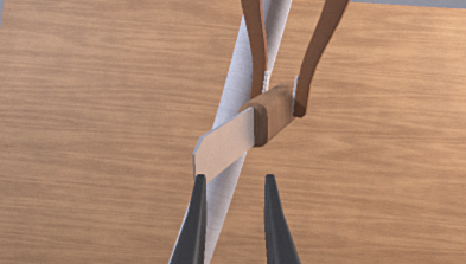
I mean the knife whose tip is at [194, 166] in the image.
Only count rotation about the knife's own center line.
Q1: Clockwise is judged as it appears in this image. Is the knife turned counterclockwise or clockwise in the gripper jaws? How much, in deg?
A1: 9° counterclockwise

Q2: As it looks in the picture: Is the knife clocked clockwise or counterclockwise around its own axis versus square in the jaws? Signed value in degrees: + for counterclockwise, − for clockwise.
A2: 9

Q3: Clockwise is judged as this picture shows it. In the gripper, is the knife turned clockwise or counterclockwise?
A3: Counterclockwise
